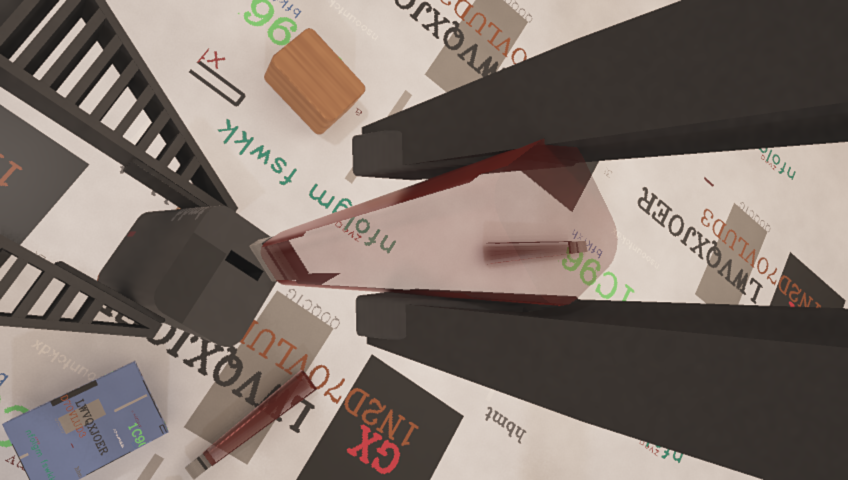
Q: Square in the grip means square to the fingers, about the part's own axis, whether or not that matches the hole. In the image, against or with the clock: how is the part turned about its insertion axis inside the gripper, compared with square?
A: against the clock

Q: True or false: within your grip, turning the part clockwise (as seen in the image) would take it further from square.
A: False

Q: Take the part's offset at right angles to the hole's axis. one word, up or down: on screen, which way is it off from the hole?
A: up

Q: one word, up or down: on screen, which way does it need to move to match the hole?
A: down

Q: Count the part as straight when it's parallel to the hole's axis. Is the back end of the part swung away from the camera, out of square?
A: No

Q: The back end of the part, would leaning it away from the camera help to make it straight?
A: Yes

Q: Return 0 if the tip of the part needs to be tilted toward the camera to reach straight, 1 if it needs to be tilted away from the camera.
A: 0

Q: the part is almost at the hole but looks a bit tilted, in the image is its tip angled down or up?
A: its tip is angled down.

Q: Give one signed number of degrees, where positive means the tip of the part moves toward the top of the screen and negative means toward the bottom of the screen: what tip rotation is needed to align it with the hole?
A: 4

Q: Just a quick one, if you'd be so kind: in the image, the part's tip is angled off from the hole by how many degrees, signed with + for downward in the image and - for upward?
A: +4°

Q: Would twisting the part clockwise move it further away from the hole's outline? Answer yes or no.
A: Yes

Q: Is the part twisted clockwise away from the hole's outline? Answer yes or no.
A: Yes

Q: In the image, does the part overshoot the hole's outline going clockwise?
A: Yes.

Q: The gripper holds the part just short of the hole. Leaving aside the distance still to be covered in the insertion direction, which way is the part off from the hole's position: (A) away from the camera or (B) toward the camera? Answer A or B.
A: B
